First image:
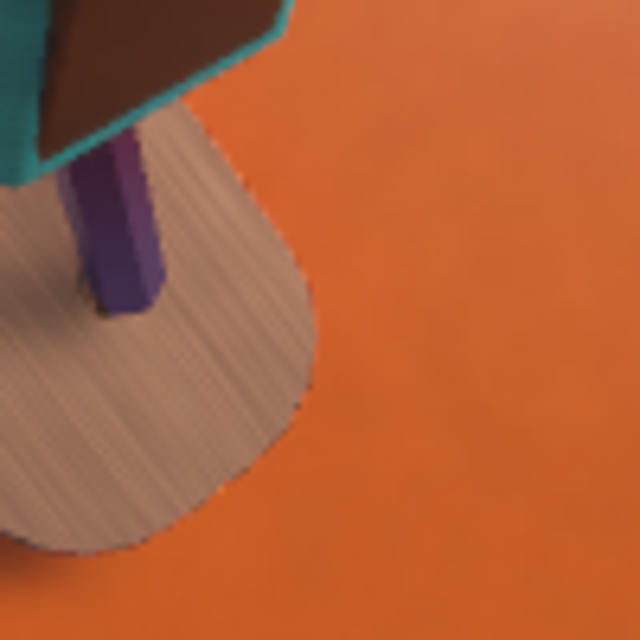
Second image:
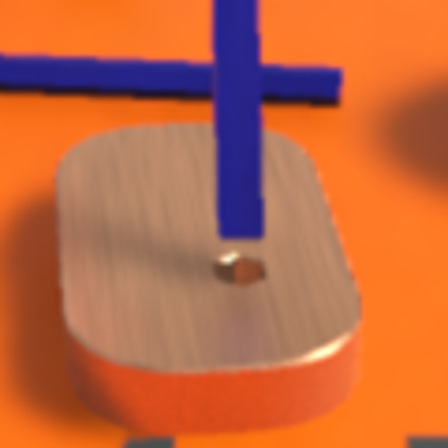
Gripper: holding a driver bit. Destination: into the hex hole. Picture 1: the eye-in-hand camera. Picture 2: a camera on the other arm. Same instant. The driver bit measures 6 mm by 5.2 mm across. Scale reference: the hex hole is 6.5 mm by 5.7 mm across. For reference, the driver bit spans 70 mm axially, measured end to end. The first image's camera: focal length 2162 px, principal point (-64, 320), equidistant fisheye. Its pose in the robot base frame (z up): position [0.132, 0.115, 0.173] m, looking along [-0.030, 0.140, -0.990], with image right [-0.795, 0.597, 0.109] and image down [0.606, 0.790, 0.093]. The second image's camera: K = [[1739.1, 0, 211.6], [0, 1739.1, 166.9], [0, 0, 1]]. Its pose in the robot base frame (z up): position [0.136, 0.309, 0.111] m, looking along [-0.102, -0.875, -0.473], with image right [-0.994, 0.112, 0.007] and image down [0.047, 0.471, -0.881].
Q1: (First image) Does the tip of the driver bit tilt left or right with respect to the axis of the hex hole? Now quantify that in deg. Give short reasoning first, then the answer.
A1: Tip at (127, 282)
20 mm back along its center line: (103, 187)
If it were straight, that would be at (186, 305)
The difference has a component of 76.7 px left
At about 14.6 px/mm, that's 76.7 / 14.6 = 5.3 mm
Its tail end leans asin(5.3 / 20) = 15° that way, so its tip points right
=> 15° right

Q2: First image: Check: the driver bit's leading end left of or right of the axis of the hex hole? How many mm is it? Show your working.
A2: Tip at (127, 282), hex hole at (117, 278)
Gap along the axis ≈ 4.0 mm
Pushed straight in, it lands at (117, 278)
Its miss has a component of 0.0 px left
Scale that way ≈ 12.63 px/mm
Offset = 0.0 / 12.63 = 0.0 mm
=> 0.0 mm

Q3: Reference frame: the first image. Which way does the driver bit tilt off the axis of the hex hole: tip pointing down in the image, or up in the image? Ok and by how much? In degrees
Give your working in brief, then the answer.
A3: Tip at (127, 282)
20 mm back along its center line: (103, 187)
If it were straight, that would be at (186, 305)
The difference has a component of 116.1 px up in the image
At about 14.91 px/mm, that's 116.1 / 14.91 = 7.8 mm
Its tail end leans asin(7.8 / 20) = 23° that way, so its tip points down in the image
=> 23° down
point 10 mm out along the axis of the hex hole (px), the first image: (143, 288)
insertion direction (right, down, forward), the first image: [-0.11, -0.09, 0.99]
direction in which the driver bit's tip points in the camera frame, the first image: [0.16, 0.30, 0.94]
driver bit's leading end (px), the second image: (240, 239)
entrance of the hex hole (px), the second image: (239, 270)
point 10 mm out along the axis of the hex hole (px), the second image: (241, 192)
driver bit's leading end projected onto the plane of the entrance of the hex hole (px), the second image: (239, 270)
